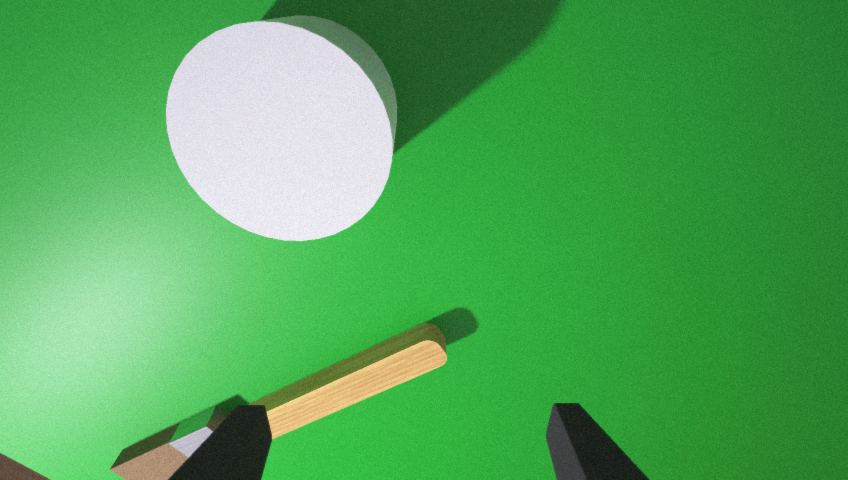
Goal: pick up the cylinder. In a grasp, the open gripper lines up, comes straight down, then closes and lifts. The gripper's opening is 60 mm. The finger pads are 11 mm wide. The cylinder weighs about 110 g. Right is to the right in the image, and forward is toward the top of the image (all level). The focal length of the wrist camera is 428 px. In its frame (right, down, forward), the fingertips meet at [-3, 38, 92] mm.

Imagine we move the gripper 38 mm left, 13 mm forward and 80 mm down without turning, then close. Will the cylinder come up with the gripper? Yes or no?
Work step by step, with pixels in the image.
Open fingertips: [222, 206] and [389, 207]
Their height above the table: 17 mm
Way in: clear.
The fingers overlap it by 25 mm from their tips.
They meet a corner or a slope.
That's too steep for friction to hold.
Answer: No

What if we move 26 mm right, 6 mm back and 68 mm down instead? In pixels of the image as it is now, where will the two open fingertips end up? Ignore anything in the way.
[399, 267] and [565, 268]

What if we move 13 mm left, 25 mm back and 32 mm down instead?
[271, 386] and [467, 385]
